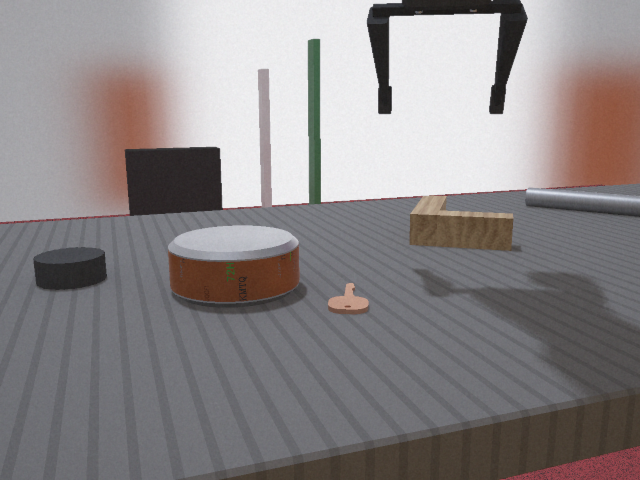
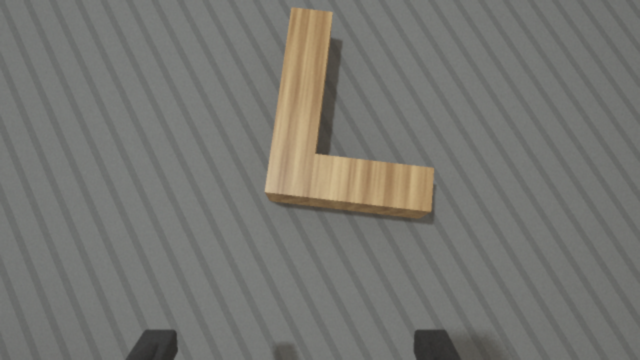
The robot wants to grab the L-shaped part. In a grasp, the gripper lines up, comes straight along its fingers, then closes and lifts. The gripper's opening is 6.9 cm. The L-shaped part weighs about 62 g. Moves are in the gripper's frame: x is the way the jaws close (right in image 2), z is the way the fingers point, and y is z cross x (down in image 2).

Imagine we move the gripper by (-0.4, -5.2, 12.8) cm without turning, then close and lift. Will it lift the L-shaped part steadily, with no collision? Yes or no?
Yes

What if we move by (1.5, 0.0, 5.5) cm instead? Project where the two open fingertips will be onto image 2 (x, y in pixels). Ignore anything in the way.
(252, 265) and (420, 265)

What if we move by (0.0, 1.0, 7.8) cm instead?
(227, 264) and (376, 265)

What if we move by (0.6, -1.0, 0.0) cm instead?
(198, 309) and (437, 309)

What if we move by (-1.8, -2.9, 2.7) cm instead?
(139, 217) and (346, 218)

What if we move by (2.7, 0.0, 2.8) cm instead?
(278, 296) and (473, 296)

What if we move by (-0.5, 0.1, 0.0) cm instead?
(160, 344) and (395, 344)
